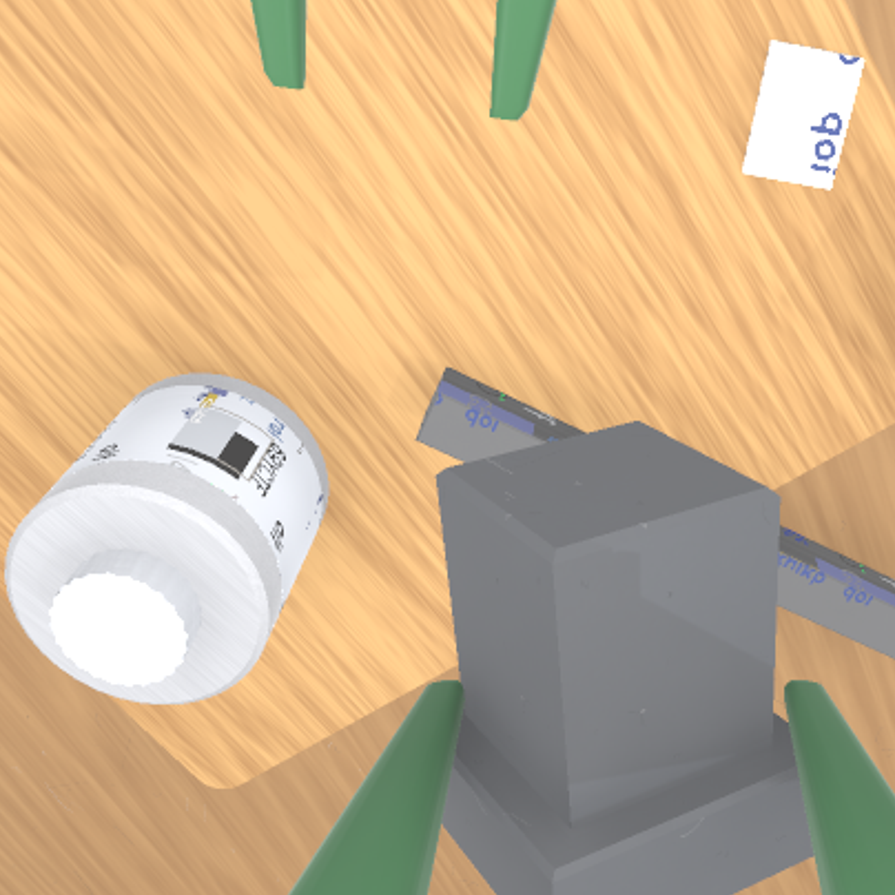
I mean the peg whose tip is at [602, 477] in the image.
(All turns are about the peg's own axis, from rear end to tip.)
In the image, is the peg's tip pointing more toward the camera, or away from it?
toward

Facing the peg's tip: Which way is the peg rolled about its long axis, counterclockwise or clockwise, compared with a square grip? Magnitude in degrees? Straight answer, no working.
32 degrees counterclockwise
